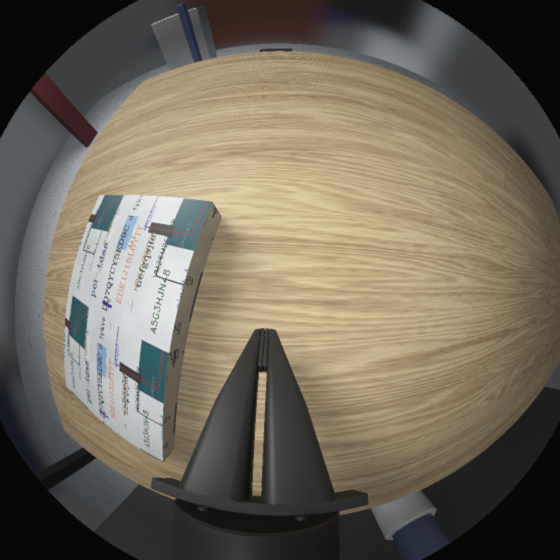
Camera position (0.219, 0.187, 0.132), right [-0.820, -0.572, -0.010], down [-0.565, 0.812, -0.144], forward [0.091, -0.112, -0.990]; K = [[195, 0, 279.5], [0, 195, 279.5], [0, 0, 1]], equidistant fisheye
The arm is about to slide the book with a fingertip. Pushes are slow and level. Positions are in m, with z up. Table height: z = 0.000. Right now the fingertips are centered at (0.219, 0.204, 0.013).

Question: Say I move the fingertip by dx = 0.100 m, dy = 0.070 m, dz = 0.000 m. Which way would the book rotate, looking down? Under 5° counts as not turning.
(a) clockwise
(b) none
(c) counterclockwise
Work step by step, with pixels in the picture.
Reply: The push goes from (265, 332) to (118, 319).
In the picture, it goes mostly left.
The center of mass is at (112, 320).
The push's line passes through the center of mass.
Pushing left, through the center of mass, slides it with almost no turn.
Answer: b
